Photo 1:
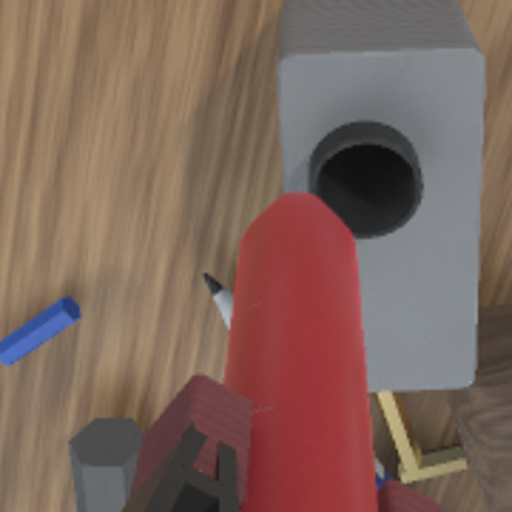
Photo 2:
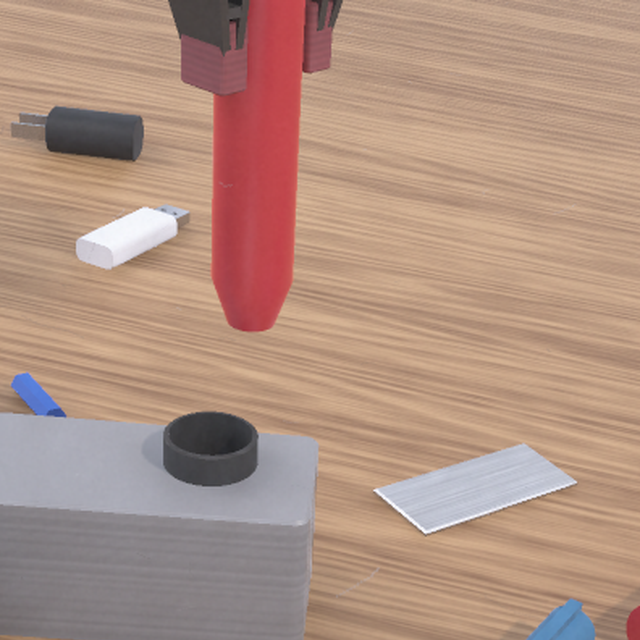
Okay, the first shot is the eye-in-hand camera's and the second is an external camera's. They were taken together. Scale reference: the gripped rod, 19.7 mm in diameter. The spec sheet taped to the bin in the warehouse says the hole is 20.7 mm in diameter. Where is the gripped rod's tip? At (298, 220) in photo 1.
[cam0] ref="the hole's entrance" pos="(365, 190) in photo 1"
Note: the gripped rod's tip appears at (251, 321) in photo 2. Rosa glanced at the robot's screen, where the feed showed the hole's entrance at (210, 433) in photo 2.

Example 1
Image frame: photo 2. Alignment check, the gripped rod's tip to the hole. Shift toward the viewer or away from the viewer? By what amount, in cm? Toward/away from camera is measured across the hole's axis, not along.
Toward, 1.2 cm
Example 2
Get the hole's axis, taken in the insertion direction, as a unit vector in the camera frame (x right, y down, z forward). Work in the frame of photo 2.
[-0.12, 0.84, 0.53]
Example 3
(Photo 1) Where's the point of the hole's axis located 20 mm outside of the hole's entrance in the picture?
(371, 240)
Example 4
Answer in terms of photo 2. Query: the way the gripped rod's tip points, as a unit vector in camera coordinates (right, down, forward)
[-0.12, 0.84, 0.53]
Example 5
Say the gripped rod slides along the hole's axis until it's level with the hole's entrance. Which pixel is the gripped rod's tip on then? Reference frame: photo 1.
(299, 157)
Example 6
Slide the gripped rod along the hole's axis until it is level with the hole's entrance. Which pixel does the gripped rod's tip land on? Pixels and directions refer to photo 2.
(248, 410)
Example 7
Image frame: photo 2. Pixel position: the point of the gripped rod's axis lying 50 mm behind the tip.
(256, 125)
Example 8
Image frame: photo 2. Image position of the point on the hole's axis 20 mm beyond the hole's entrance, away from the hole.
(211, 362)
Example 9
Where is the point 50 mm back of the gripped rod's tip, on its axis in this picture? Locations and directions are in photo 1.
(295, 407)
